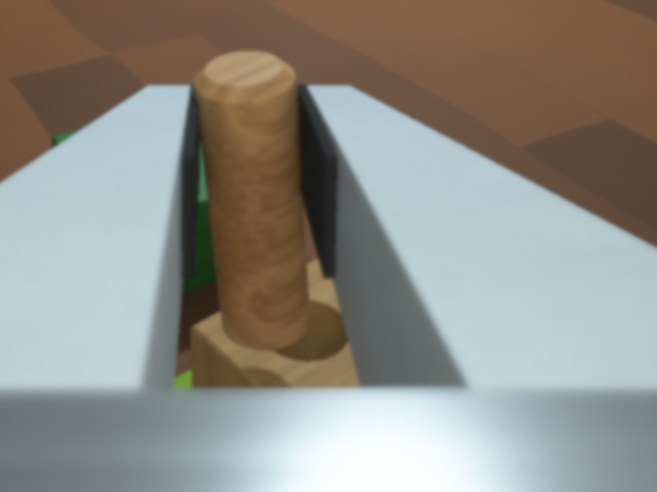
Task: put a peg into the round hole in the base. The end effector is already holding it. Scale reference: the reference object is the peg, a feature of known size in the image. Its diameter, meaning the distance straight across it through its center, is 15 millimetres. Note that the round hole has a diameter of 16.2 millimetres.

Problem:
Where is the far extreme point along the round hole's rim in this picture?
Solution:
[304, 299]
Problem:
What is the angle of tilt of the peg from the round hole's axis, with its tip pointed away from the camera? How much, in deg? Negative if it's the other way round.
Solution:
1
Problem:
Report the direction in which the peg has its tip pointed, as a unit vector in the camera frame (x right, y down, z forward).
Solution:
[0.09, 0.90, 0.43]
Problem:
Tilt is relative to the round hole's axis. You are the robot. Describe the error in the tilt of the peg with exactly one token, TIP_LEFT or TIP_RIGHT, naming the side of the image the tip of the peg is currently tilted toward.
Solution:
TIP_RIGHT
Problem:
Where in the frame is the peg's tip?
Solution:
[266, 326]
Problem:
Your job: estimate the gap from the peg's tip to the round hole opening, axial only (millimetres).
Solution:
7 mm
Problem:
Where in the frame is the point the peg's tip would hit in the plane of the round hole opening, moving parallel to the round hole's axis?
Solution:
[265, 356]
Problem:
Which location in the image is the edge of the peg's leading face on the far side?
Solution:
[267, 303]
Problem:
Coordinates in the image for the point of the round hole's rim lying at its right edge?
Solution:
[349, 331]
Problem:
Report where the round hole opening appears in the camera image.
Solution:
[304, 328]
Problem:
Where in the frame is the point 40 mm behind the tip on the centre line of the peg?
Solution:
[248, 122]
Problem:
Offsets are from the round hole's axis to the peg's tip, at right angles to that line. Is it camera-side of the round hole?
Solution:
Yes.
